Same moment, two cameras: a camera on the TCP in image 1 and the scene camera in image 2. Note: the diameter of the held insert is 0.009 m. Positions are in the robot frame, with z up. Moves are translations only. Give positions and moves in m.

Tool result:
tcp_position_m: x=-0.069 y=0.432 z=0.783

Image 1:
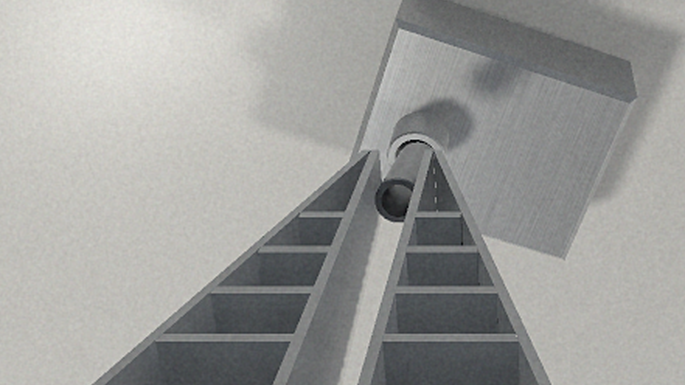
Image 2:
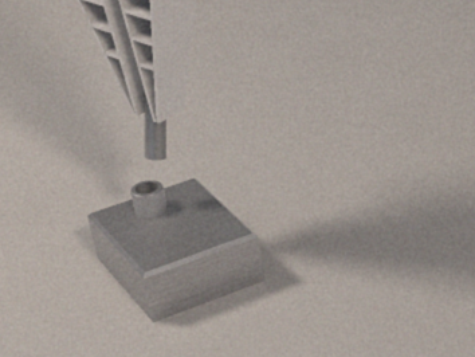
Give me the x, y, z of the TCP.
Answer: x=-0.069 y=0.432 z=0.783
